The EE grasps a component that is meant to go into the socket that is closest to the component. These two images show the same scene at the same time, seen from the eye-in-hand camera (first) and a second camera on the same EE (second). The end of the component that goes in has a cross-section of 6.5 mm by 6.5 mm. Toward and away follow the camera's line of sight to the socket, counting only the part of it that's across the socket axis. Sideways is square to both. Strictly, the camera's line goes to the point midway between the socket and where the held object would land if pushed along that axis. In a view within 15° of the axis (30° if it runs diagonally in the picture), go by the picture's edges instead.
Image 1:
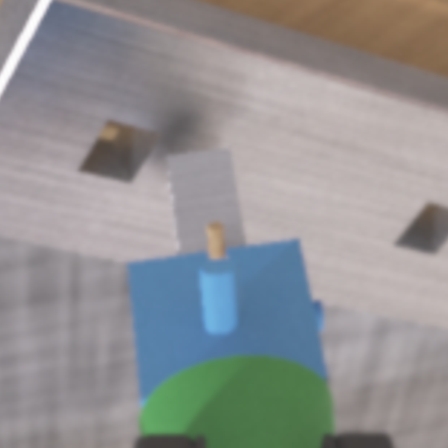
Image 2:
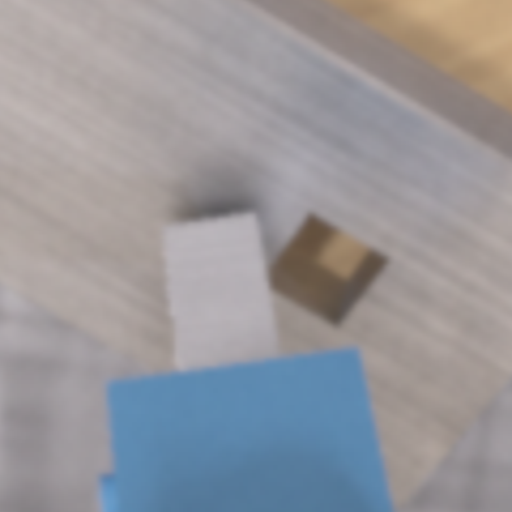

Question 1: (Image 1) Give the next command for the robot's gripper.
Swing the component's tail end 10° right and 11° away from the camera, pivoting on its leading end. Roll it 35° clockwise, as seen from its tail end. Shift the component 6.4 mm left and 5.0 mm towards the camera. Then push it straight in.
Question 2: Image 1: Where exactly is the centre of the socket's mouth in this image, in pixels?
(119, 152)
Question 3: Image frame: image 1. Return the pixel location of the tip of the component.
(200, 176)
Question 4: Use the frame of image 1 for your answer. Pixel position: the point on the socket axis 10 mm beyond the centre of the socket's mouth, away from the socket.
(148, 217)
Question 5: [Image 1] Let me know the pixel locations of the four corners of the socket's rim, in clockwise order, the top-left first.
(108, 119), (163, 133), (131, 184), (77, 171)
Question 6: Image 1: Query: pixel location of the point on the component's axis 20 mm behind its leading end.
(218, 301)
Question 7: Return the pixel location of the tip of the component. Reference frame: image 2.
(211, 256)
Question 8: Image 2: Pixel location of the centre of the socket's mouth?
(324, 271)
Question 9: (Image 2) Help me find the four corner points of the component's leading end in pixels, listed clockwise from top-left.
(162, 224), (255, 211), (260, 286), (169, 299)
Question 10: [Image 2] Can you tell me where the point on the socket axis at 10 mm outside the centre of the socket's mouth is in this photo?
(309, 344)
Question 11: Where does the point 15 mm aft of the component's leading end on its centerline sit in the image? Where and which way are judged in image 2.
(232, 390)
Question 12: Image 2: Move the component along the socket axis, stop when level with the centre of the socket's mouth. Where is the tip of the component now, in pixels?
(218, 232)
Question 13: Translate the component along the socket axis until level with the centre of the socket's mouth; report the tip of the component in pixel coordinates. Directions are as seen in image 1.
(190, 156)
